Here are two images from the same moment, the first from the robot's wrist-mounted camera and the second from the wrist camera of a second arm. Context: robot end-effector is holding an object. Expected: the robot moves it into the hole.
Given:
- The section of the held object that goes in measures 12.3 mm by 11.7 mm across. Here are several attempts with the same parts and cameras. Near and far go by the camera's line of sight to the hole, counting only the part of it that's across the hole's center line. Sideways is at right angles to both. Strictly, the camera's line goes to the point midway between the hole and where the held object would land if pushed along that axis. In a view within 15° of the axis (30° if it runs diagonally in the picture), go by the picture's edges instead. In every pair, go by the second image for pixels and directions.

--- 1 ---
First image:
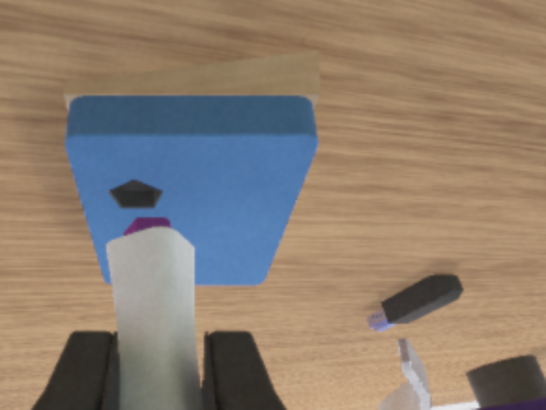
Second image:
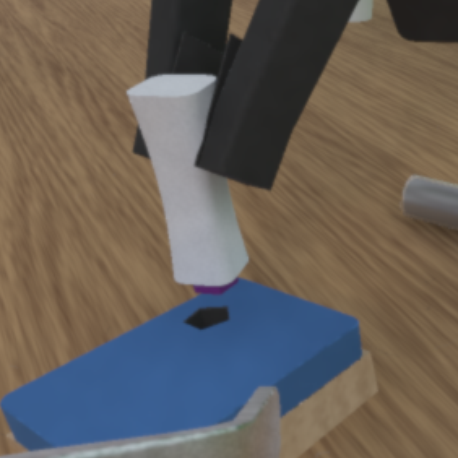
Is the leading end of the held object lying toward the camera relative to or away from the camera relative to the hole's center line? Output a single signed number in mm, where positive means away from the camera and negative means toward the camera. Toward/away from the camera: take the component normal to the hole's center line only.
-1.8
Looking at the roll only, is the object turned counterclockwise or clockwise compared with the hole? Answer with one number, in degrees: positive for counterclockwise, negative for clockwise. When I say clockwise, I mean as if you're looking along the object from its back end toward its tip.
26
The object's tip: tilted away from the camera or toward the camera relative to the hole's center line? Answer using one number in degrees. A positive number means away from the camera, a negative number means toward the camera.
5
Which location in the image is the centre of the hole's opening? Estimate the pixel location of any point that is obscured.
(208, 317)
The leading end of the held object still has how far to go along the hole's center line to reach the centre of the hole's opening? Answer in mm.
10.5 mm

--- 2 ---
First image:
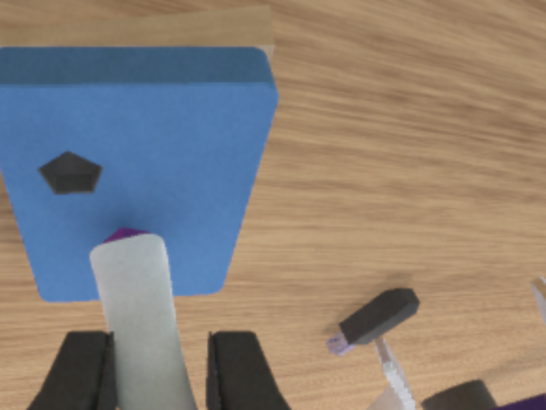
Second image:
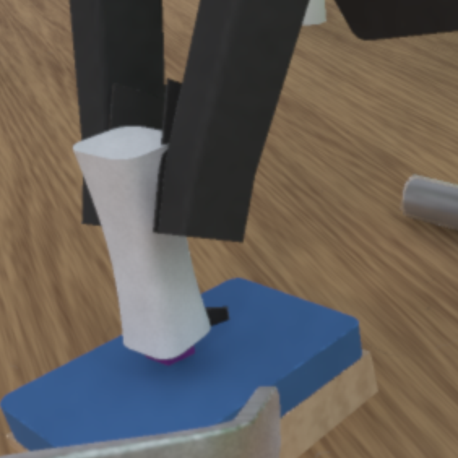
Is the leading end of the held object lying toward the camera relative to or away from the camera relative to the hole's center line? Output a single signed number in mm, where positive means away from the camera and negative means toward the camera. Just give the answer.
-19.8
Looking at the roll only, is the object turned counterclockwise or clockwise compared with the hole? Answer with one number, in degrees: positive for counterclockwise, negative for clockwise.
11
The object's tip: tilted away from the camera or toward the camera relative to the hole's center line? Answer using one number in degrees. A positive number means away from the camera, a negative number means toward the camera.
5
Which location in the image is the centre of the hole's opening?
(208, 317)
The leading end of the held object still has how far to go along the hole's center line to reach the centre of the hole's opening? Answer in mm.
3.4 mm

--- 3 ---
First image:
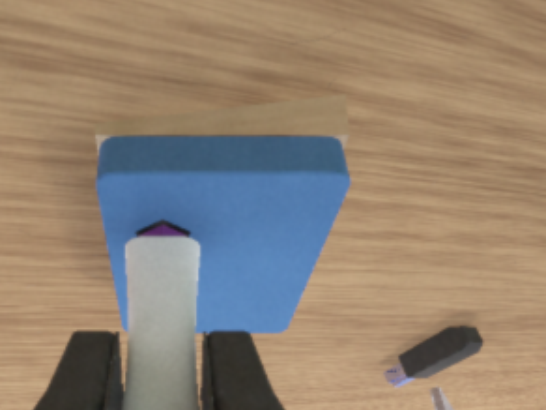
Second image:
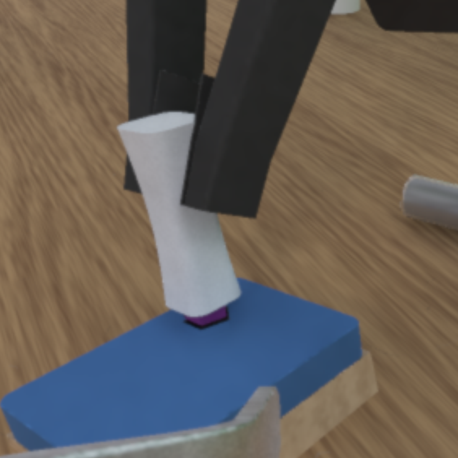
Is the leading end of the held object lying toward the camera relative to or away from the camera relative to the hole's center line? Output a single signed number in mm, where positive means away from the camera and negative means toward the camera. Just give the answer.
0.0
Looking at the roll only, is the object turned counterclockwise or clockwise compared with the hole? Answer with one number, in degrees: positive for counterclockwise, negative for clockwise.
0
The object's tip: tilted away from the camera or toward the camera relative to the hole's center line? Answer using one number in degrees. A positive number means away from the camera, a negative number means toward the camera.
0
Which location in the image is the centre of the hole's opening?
(208, 317)
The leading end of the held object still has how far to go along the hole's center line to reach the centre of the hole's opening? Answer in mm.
0.9 mm

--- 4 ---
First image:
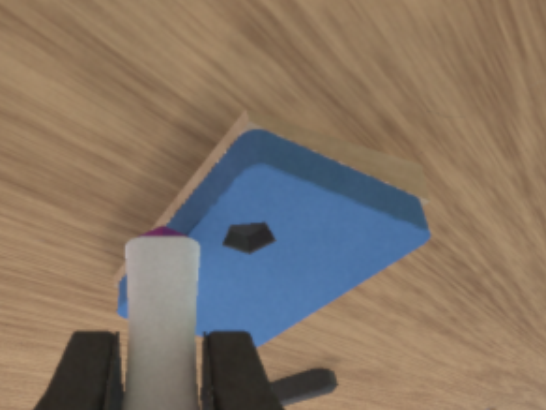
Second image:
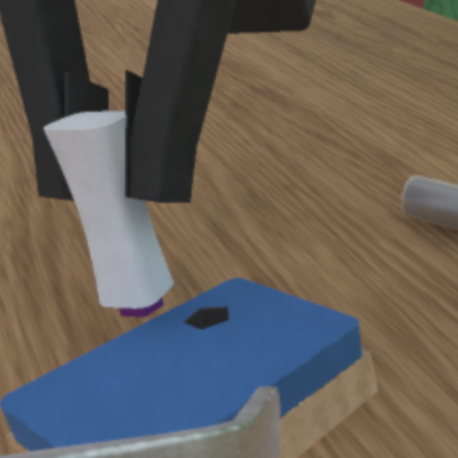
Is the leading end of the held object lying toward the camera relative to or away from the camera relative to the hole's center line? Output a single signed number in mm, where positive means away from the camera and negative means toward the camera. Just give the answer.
12.5
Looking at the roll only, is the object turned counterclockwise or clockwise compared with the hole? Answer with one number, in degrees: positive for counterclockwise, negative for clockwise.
27
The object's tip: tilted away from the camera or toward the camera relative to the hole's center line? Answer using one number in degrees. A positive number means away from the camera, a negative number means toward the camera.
1
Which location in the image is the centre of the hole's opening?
(208, 317)
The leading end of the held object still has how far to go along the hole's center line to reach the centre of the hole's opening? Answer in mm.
1.6 mm

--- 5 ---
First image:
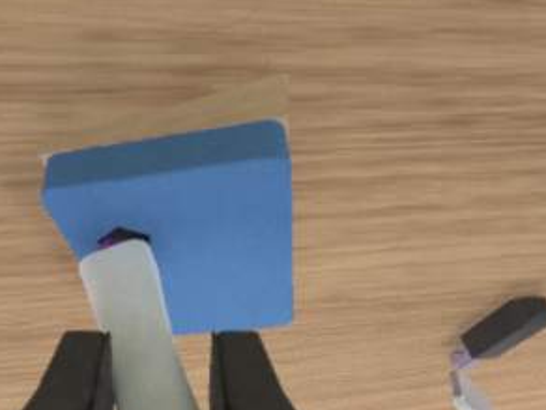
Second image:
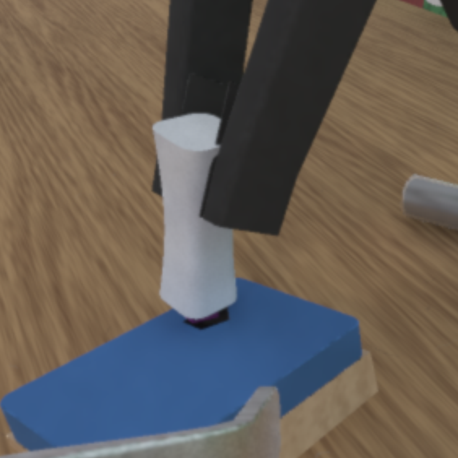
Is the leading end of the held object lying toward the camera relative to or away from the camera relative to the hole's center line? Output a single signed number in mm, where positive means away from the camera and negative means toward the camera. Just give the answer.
2.2
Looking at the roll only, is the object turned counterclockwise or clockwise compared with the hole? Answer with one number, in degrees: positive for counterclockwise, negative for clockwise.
-1
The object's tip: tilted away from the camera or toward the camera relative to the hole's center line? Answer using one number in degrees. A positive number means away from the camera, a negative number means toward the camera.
13
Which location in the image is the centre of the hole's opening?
(208, 317)
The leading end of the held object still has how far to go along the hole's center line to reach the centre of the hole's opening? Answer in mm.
1.9 mm
